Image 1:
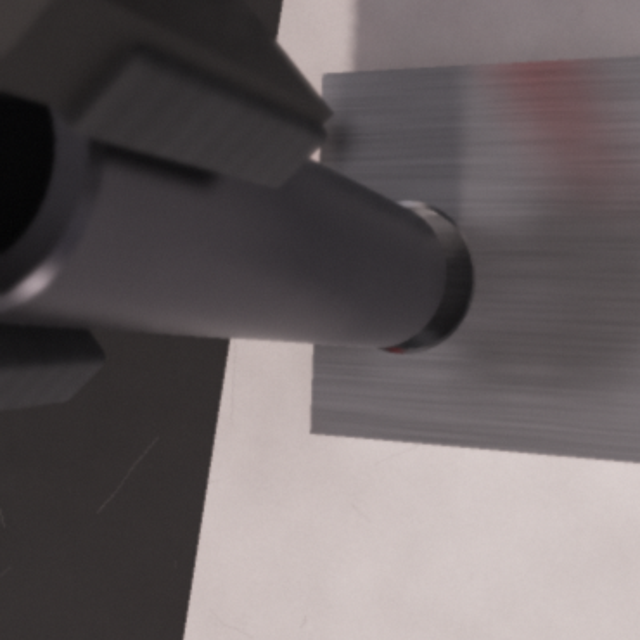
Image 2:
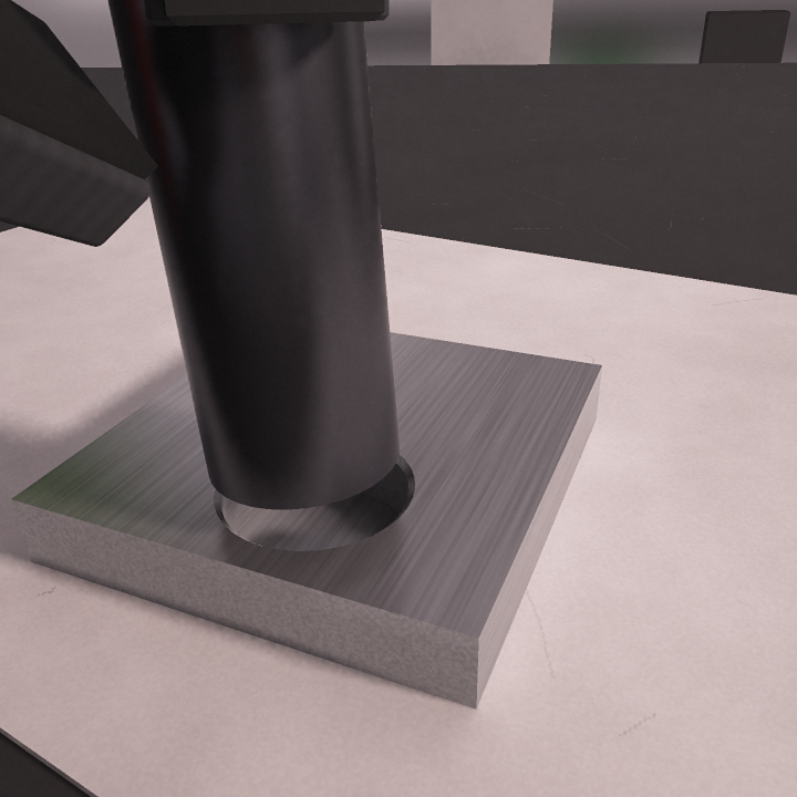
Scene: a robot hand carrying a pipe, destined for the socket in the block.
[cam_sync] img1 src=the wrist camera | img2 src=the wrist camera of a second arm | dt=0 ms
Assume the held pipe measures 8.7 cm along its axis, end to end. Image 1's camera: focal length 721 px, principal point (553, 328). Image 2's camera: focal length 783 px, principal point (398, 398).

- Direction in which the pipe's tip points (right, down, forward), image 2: [0.07, 0.89, 0.44]
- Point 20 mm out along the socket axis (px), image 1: (357, 270)
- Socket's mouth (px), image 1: (404, 277)
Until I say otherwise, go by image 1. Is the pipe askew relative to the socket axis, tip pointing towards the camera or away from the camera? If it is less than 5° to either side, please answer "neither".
neither
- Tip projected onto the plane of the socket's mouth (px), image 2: (308, 493)
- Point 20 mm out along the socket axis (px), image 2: (305, 382)
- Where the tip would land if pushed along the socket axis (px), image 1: (394, 277)
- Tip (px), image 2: (305, 455)
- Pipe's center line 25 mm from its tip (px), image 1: (313, 256)
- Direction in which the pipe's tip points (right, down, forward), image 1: [0.23, 0.06, 0.97]
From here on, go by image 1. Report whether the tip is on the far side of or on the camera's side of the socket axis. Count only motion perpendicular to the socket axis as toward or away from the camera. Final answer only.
Far side
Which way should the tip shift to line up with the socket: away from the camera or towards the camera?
Towards
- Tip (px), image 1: (377, 275)
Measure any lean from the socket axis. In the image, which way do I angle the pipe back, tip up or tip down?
Tip up
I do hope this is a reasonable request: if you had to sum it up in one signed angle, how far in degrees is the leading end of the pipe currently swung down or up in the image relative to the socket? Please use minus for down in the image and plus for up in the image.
-4°
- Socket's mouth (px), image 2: (315, 485)
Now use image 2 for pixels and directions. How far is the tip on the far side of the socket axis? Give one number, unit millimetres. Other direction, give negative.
-2.0
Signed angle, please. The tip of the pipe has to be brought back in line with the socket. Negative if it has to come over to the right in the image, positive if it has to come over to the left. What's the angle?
2°
